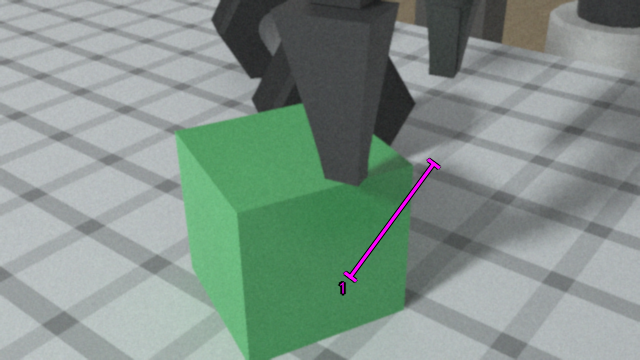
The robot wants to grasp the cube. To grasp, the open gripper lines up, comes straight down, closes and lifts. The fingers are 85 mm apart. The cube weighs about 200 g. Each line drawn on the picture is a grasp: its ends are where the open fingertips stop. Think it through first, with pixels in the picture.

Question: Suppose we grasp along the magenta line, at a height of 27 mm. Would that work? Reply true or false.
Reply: Open fingertips: (350, 276) and (433, 163)
Way in: a finger hits the cube at (336, 185).
Answer: false
